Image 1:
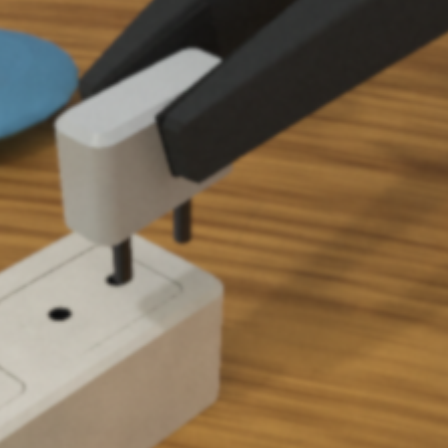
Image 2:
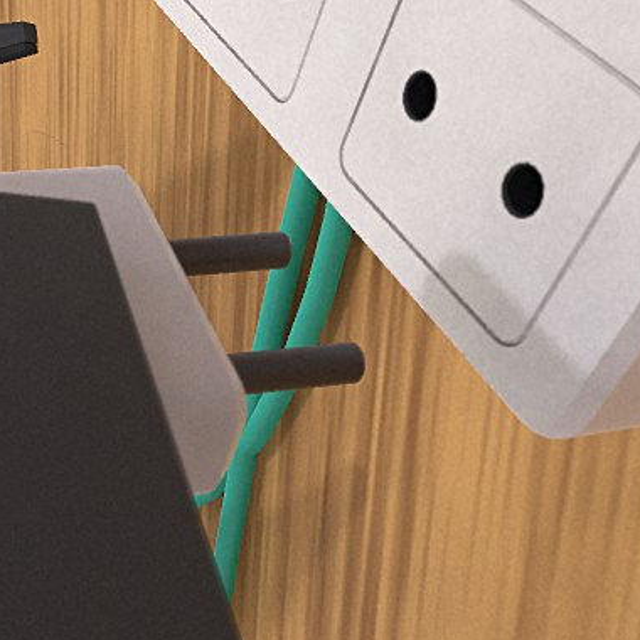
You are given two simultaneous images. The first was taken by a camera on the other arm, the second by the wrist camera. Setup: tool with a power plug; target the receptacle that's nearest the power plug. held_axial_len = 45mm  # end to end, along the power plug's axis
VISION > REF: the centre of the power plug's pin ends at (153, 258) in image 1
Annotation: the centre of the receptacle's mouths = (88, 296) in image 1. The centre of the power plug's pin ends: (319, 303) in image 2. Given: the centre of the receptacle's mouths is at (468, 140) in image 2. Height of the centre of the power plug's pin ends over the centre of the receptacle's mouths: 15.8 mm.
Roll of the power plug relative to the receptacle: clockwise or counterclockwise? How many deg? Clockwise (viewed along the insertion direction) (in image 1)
Clockwise, 1 degree

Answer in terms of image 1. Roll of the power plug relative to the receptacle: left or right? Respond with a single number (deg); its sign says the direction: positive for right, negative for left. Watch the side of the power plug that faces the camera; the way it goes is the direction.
-1

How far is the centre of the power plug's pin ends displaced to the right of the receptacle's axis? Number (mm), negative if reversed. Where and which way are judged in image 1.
15.4

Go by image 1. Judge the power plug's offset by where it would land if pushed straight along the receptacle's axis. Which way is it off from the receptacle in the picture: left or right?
Right

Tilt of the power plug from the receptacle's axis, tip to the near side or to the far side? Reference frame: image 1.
Far side

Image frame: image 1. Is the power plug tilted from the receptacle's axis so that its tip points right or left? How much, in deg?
Right, 1 degree

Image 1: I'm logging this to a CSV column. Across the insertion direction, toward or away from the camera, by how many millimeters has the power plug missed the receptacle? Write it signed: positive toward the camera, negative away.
7.8

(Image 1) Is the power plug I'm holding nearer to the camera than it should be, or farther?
It's nearer than it should be.

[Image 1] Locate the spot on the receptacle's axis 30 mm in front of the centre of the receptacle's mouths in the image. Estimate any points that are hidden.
(83, 190)

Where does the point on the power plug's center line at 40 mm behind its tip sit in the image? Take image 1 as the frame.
(149, 109)

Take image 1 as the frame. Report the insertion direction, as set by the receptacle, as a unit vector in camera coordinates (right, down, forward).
[0.01, 0.69, 0.73]

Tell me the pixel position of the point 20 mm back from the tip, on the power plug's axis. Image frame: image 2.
(149, 318)

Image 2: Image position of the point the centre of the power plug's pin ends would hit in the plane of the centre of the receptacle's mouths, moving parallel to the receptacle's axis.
(437, 290)

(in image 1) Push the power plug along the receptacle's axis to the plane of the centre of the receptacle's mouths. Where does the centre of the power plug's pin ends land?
(154, 314)

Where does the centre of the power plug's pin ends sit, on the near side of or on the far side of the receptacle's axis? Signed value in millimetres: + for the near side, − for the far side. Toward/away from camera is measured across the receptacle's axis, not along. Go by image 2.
-5.8

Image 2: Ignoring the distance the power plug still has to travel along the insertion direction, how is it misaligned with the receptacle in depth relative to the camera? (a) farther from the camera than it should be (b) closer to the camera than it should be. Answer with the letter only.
a
